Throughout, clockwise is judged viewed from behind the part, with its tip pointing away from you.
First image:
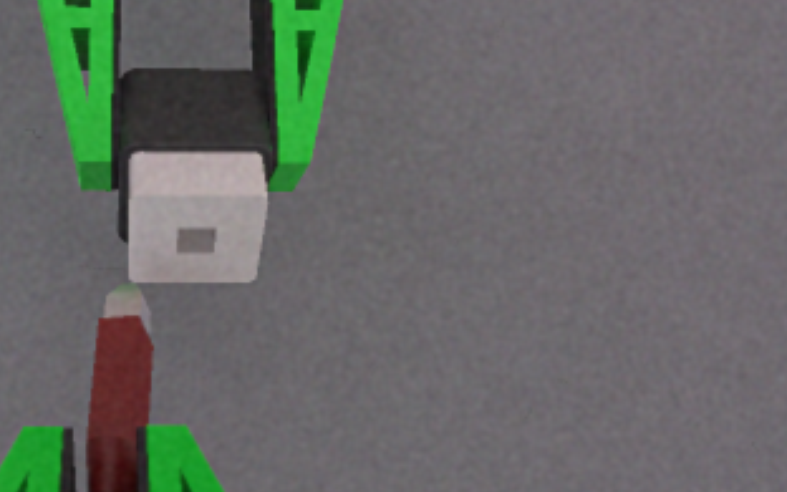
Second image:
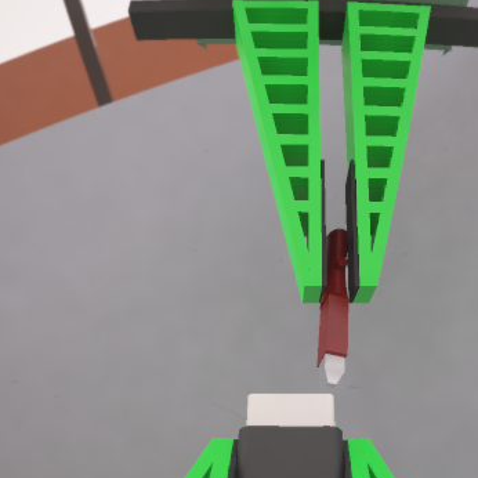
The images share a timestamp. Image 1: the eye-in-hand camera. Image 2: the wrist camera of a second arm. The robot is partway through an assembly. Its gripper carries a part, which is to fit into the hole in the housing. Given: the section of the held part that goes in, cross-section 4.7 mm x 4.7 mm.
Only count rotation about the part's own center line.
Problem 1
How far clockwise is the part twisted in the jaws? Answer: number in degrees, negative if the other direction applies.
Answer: -14.5
